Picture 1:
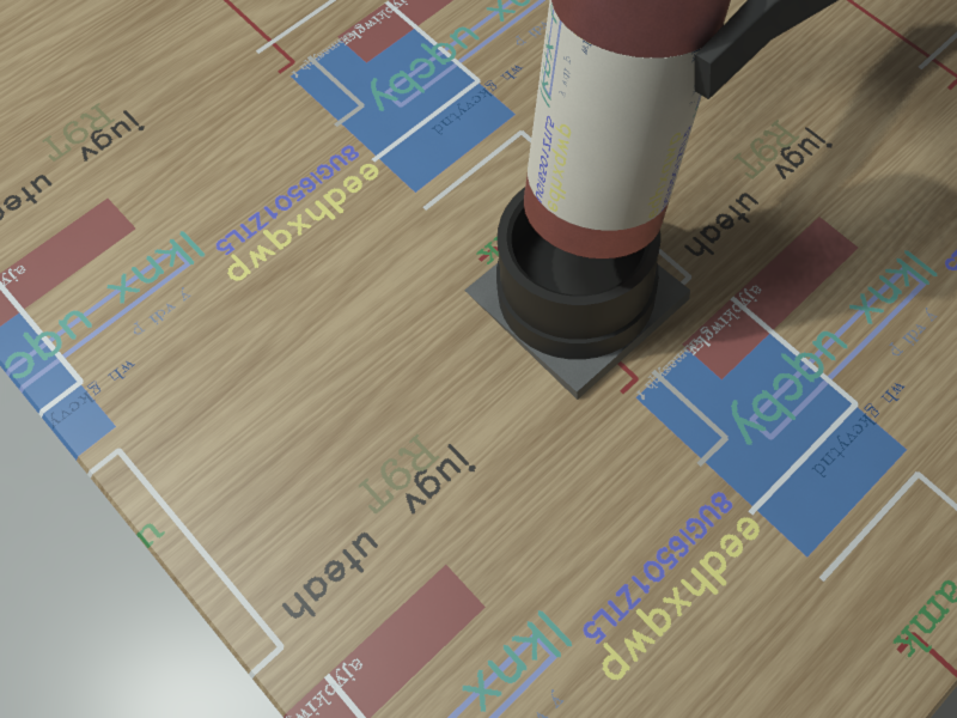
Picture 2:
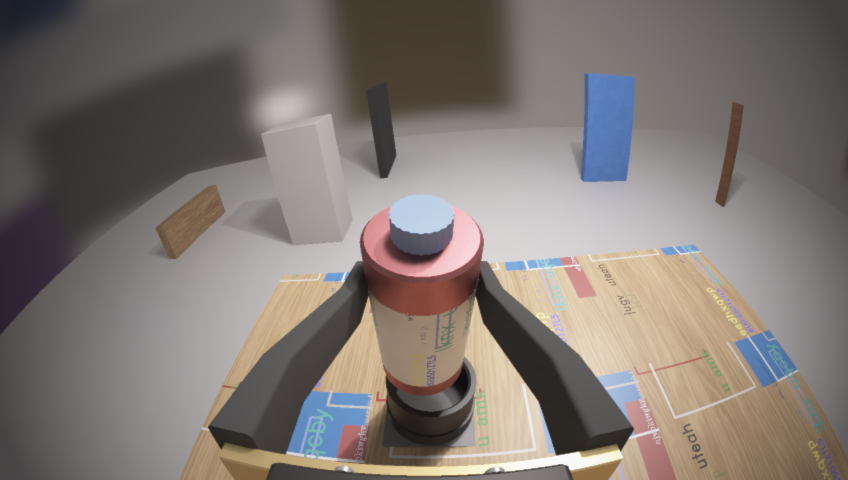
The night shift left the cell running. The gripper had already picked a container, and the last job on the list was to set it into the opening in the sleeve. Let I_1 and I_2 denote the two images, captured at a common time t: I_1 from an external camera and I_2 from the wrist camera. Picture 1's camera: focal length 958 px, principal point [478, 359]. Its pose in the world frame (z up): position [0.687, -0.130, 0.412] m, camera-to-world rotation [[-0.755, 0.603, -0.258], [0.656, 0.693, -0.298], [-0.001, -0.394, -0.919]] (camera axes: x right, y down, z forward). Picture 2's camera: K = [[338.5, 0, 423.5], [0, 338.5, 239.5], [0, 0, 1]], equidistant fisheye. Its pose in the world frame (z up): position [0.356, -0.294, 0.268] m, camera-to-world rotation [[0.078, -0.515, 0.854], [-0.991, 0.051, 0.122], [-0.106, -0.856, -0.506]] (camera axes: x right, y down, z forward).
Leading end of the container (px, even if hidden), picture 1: [593, 208]
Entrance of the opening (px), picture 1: [578, 234]
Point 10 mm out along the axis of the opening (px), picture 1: [578, 221]
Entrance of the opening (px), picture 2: [431, 378]
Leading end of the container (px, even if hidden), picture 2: [422, 360]
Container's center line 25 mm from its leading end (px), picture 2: [422, 343]
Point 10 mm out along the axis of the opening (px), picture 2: [431, 370]
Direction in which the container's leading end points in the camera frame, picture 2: [0.00, 0.75, 0.66]
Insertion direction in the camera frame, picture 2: [0.00, 0.86, 0.51]
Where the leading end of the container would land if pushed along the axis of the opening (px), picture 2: [422, 379]
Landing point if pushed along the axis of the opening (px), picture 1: [591, 241]

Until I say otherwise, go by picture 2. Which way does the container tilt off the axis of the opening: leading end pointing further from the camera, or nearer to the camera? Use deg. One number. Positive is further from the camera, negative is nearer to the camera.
10

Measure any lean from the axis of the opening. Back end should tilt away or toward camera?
away

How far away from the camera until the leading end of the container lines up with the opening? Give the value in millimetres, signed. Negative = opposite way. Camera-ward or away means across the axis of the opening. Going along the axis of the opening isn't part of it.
1

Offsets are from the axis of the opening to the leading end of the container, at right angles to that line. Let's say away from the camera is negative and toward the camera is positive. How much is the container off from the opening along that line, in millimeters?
+1 mm
